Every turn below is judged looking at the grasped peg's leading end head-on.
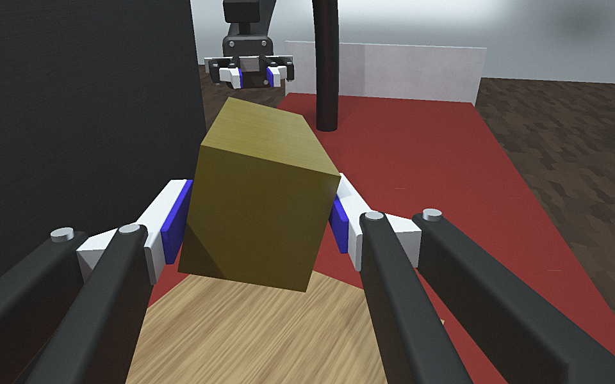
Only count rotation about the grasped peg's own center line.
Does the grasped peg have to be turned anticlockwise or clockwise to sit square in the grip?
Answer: clockwise
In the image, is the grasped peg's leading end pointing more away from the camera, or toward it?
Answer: away
